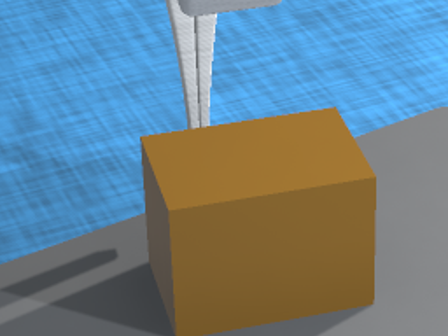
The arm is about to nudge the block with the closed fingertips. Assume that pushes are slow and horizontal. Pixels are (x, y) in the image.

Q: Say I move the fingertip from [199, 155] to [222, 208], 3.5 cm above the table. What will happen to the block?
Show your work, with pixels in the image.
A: In the image, it goes mostly down.
The center of mass is at [257, 221].
The push's line passes left of the center of mass.
Pushing down, left of the center of mass, turns it counterclockwise.
Answer: It slides, and turns counterclockwise by about 10° (seen from above).
